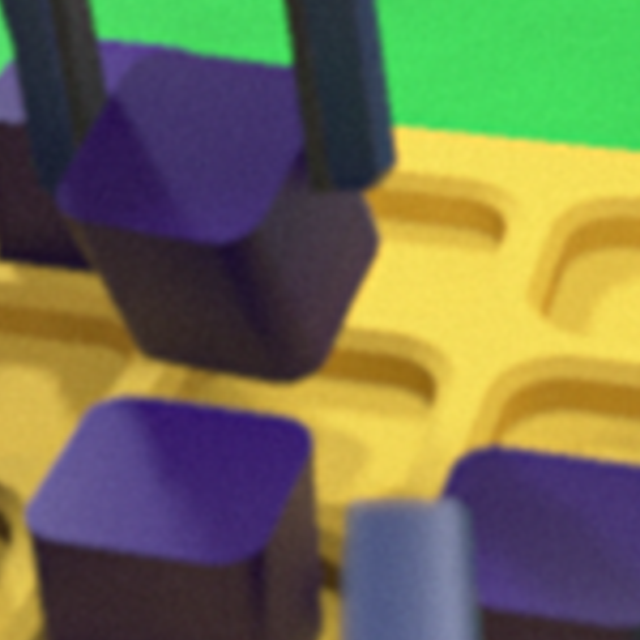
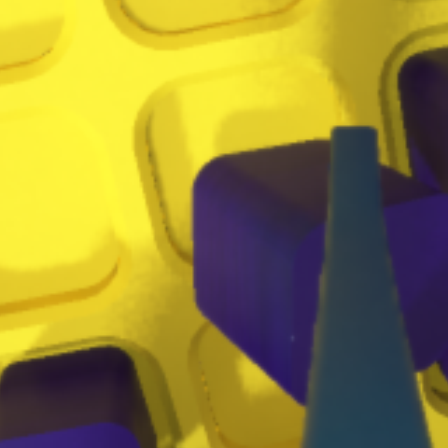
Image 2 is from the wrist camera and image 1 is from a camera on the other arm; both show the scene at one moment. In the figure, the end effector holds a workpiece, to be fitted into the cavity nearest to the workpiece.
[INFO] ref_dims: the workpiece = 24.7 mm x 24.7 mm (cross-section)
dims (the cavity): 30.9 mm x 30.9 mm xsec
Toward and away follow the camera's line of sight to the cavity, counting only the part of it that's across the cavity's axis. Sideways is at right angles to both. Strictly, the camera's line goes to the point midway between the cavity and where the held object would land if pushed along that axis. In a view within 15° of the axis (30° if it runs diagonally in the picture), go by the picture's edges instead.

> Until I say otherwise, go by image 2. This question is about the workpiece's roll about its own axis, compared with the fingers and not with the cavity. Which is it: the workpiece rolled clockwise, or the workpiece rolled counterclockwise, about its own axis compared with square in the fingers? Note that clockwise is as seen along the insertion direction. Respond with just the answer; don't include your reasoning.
clockwise

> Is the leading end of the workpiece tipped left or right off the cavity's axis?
left

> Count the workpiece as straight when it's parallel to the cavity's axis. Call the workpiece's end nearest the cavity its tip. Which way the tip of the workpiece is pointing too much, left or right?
It points too much to the left.

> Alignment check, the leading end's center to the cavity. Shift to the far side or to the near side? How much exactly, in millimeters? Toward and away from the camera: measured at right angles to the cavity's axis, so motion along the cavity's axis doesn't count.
3.5 mm to the near side

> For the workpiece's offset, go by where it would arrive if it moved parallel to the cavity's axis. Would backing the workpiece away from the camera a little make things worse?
Yes

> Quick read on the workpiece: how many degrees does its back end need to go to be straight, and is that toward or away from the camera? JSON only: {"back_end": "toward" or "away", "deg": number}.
{"back_end": "toward", "deg": 12.5}

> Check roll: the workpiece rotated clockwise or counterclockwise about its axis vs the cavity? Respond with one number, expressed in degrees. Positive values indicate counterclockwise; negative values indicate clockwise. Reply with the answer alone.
-9.8

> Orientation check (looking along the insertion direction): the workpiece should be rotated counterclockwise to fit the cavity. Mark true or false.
True
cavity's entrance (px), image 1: (293,403)
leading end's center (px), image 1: (257,288)
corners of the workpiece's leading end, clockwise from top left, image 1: (207,192), (394,222), (311,393), (119,355)
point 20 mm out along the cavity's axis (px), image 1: (285,258)
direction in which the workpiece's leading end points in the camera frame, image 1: [0.23, 0.57, 0.79]
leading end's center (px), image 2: (272,229)
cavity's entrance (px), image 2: (254,174)
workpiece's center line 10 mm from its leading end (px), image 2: (311,256)
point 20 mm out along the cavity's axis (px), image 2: (275,215)
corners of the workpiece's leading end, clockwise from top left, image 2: (190,159), (347,133), (341,287), (195,326)
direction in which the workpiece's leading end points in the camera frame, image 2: [-0.58, -0.19, 0.79]
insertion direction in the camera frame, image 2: [-0.24, -0.15, 0.96]
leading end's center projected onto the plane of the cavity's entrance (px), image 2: (256,196)
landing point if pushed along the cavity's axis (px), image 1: (264,397)
